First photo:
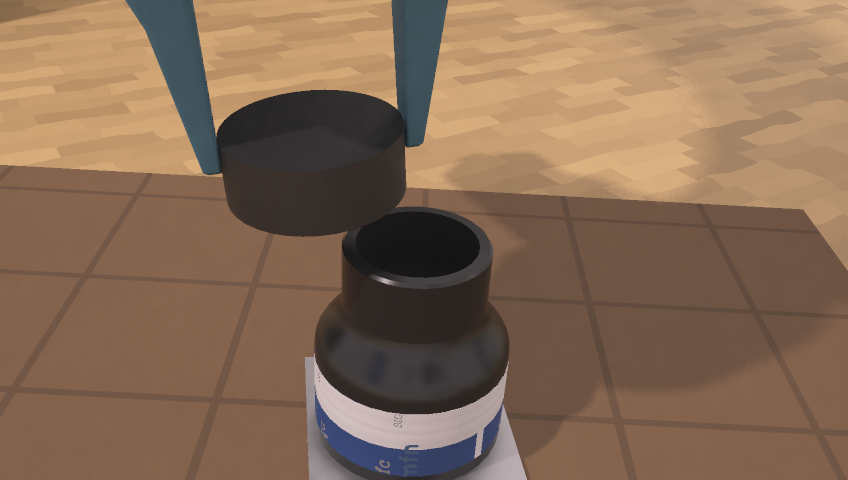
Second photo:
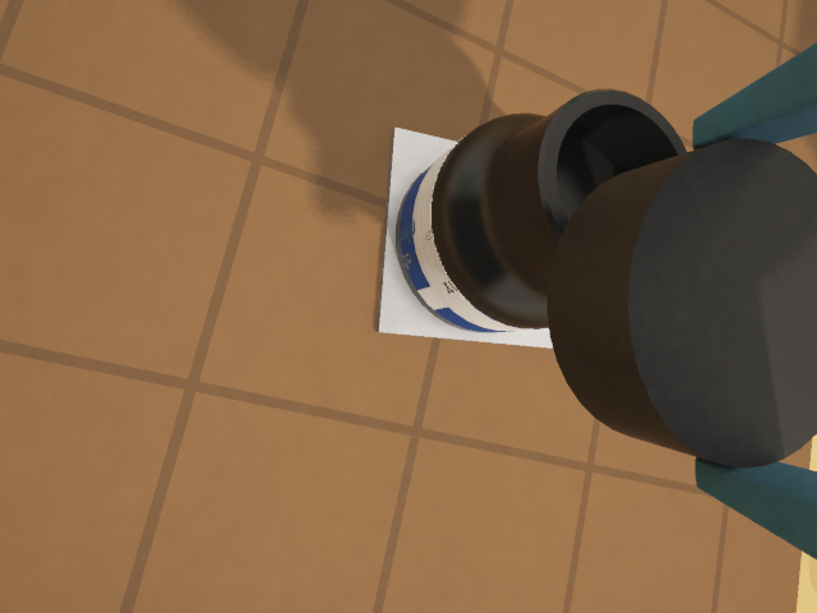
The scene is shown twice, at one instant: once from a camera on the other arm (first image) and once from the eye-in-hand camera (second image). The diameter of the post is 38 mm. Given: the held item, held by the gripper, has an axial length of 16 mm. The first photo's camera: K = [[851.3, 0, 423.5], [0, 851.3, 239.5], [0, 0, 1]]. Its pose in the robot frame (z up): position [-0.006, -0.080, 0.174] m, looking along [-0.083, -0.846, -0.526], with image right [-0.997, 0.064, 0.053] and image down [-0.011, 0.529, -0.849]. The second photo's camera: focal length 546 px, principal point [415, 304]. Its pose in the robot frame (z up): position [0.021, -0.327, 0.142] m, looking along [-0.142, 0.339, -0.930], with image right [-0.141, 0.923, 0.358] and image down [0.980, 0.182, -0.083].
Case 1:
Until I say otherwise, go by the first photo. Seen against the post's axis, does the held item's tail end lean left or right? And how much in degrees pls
4° left
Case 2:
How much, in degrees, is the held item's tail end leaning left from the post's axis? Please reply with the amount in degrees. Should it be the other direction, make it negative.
4
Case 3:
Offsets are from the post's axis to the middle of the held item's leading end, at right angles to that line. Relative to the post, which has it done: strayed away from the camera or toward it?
away
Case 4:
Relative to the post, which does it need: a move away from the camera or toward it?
toward
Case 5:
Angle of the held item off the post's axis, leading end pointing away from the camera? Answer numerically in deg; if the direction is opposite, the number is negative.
1
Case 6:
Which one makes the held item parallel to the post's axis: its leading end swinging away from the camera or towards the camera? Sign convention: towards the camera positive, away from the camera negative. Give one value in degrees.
1
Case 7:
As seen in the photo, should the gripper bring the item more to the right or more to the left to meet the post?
It should bring it more to the right.
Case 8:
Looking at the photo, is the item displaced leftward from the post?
Yes
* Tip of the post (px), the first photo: [417, 242]
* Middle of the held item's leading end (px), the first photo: [317, 188]
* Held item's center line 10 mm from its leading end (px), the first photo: [313, 151]
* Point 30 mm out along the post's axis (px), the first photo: [424, 132]
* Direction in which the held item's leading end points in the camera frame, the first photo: [0.02, 0.84, 0.55]
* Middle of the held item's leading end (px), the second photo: [659, 303]
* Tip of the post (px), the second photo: [625, 184]
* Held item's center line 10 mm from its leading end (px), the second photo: [714, 303]
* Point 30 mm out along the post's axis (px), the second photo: [779, 121]
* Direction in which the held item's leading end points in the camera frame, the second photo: [-0.36, 0.00, 0.93]
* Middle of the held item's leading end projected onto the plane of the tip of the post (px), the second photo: [602, 309]
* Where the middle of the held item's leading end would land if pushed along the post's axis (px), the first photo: [318, 236]
